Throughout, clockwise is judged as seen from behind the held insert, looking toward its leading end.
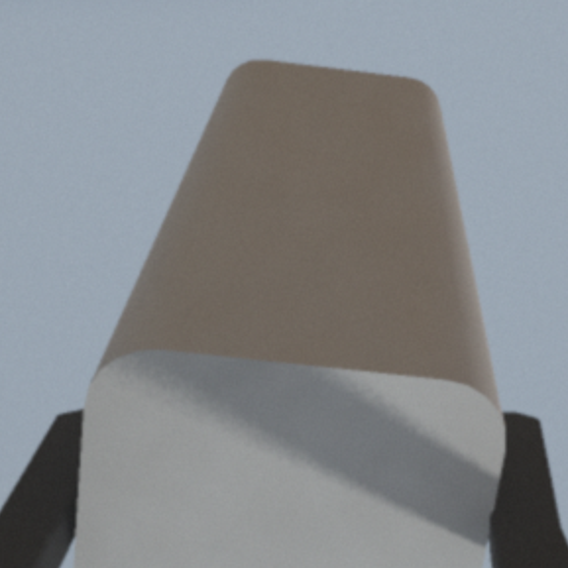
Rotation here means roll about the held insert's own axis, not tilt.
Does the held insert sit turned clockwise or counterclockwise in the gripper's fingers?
clockwise
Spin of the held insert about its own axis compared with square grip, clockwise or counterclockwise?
clockwise
